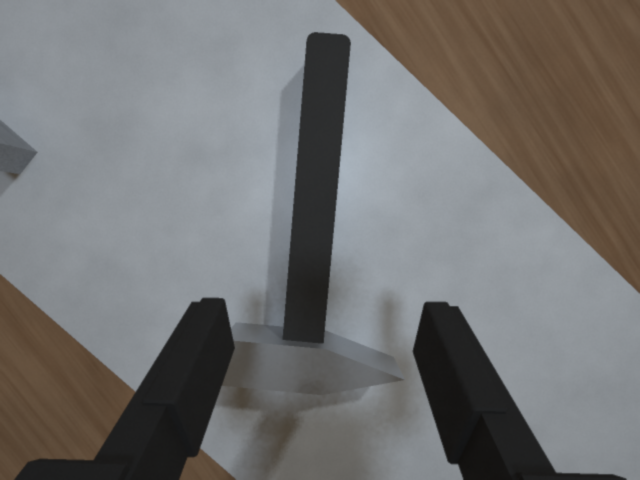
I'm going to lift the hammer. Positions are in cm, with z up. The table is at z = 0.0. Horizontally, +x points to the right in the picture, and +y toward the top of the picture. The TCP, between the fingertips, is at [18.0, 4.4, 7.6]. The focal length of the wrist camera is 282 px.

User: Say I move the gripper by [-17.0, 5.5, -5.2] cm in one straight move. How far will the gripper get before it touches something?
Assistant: All the way

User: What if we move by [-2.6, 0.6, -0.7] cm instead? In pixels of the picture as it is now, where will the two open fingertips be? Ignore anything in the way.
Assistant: [170, 302] and [344, 305]

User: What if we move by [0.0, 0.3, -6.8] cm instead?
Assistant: [267, 279] and [380, 281]
